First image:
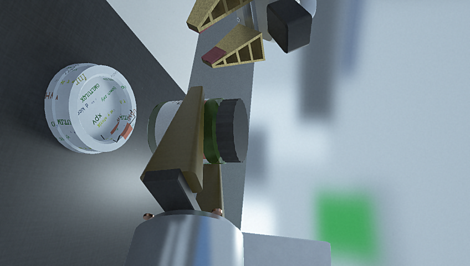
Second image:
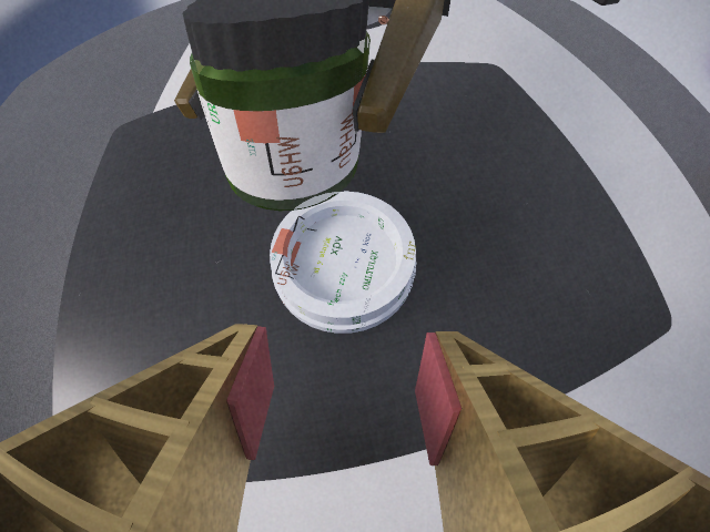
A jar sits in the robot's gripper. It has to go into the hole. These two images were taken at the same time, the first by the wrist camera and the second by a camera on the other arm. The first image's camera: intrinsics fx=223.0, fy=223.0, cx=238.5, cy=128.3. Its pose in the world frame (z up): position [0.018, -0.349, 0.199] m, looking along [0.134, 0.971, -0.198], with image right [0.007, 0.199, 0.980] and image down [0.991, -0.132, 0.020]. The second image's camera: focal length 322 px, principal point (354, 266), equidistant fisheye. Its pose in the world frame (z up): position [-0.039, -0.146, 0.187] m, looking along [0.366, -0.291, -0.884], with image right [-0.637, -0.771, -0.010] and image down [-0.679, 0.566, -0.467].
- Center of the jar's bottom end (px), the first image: (165, 132)
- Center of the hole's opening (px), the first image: (108, 109)
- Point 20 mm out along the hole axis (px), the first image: (130, 109)
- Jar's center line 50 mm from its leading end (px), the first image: (223, 130)
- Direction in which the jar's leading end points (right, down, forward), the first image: [-0.97, 0.03, 0.25]
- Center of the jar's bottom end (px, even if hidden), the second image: (291, 161)
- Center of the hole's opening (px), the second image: (342, 247)
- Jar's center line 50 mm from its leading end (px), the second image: (279, 40)
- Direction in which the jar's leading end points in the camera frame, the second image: [-0.06, 0.45, 0.89]
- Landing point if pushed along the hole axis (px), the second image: (307, 229)
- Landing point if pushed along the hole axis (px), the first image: (116, 131)

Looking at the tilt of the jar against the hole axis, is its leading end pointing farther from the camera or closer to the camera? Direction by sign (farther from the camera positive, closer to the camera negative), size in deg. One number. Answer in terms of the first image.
3

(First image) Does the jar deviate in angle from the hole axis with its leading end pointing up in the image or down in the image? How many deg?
Down, 3°

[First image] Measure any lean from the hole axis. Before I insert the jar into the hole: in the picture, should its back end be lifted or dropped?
Dropped

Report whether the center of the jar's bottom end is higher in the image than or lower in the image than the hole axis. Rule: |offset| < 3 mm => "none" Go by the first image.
Lower

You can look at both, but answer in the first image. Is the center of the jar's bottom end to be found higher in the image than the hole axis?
No

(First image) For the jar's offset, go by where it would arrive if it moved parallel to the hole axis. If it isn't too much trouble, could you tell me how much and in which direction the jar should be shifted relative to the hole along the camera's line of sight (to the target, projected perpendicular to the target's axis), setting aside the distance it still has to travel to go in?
9 mm toward the camera

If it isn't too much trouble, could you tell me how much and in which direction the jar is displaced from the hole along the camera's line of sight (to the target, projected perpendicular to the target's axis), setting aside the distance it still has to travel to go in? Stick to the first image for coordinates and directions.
9 mm away from the camera

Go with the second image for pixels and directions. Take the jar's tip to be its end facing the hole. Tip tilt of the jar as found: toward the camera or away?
As found, the tip is tilted 2° away from the camera.

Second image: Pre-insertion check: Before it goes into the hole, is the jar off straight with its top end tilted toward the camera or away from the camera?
Its top end is tilted 2° toward the camera.
